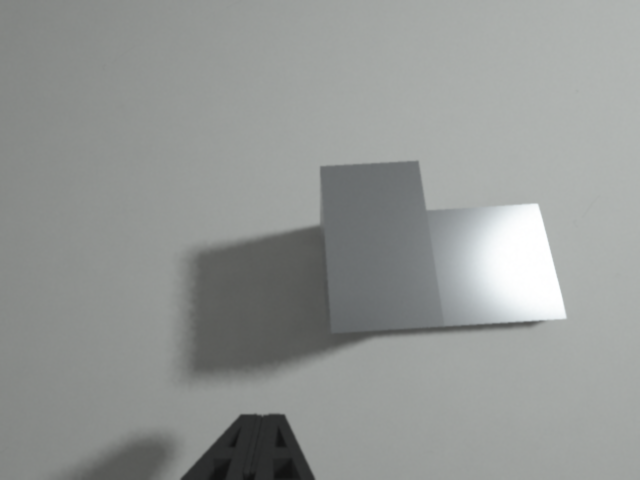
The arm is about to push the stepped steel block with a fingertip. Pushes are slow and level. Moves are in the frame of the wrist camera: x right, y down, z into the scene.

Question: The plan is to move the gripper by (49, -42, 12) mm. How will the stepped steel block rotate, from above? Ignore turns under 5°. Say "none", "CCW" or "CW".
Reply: none
